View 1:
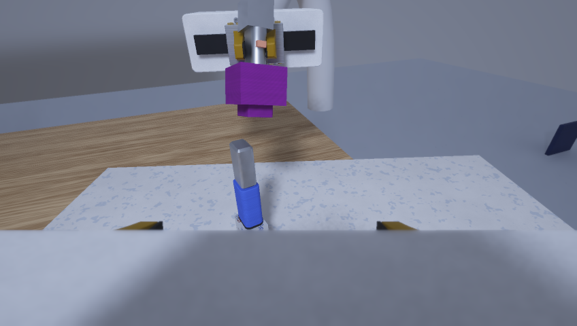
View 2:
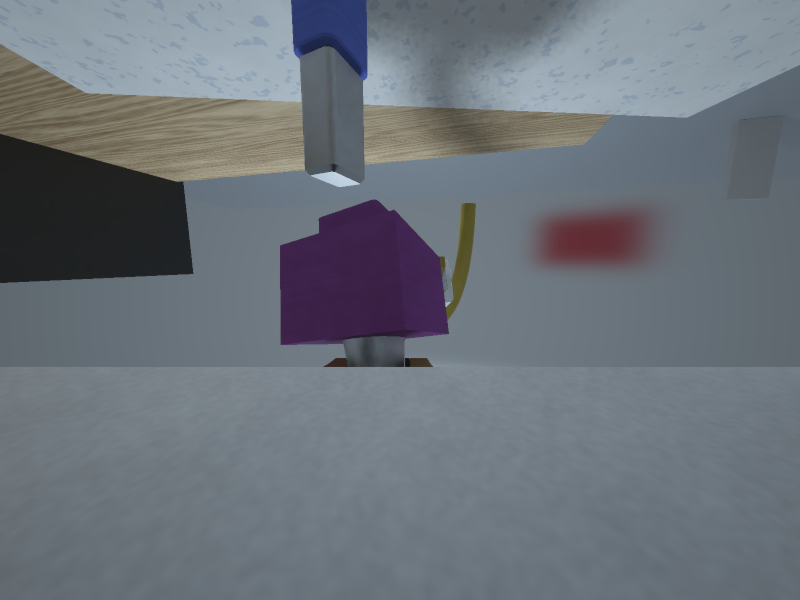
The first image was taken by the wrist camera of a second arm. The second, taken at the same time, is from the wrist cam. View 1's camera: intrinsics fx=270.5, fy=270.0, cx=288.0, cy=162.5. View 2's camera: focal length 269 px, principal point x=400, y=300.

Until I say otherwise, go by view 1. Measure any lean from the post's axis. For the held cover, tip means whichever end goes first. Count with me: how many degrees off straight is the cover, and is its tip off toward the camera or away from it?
18.7 degrees, toward the camera.
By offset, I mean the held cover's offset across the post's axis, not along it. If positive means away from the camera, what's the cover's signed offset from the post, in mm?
+11.3 mm
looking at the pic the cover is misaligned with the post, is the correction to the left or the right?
to the left
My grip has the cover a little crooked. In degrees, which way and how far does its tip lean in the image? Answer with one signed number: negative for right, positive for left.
6.7°
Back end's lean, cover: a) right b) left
a
